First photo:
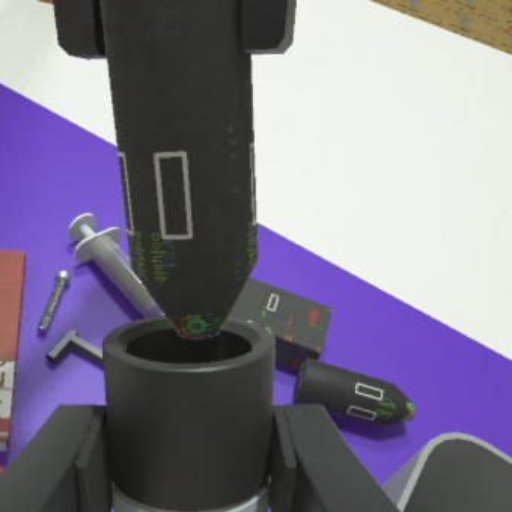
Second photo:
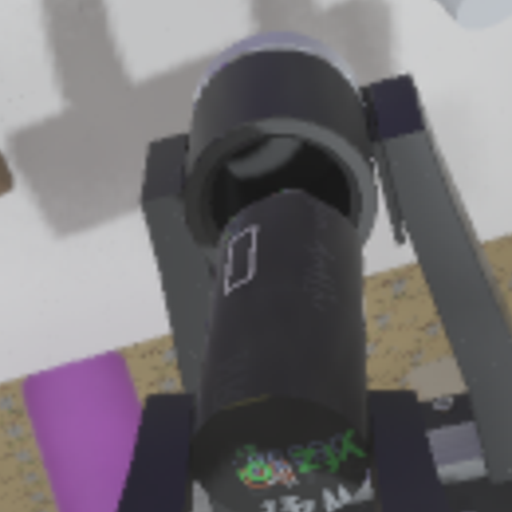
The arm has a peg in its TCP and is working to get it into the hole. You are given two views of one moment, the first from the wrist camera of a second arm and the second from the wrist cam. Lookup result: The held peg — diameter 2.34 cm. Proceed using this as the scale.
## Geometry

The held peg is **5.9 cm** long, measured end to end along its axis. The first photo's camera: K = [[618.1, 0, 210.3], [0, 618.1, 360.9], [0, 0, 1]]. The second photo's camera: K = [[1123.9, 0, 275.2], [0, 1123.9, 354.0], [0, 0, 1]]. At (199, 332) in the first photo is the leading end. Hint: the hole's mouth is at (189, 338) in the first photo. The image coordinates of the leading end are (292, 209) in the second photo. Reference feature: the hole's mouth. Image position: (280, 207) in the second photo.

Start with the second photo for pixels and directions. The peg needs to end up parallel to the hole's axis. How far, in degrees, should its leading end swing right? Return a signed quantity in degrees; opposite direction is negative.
-3
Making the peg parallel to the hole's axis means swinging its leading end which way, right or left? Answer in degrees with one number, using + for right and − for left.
-3
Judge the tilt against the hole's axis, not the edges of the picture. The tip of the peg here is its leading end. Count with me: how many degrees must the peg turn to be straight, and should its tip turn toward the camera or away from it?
3 degrees, away from the camera.
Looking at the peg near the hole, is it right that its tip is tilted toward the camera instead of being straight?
Yes
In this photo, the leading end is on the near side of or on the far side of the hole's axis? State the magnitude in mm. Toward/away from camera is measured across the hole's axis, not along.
0 mm
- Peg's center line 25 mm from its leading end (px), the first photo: (189, 199)
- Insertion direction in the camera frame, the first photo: [0.00, 0.93, 0.36]
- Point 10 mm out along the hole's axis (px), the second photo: (281, 238)
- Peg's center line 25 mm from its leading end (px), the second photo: (288, 300)
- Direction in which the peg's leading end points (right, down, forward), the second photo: [0.04, -0.65, 0.76]
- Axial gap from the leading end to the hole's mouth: 1 mm
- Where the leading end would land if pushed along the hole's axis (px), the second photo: (292, 205)
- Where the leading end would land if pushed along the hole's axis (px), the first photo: (199, 338)
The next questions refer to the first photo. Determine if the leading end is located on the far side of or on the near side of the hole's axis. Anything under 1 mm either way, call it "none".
none
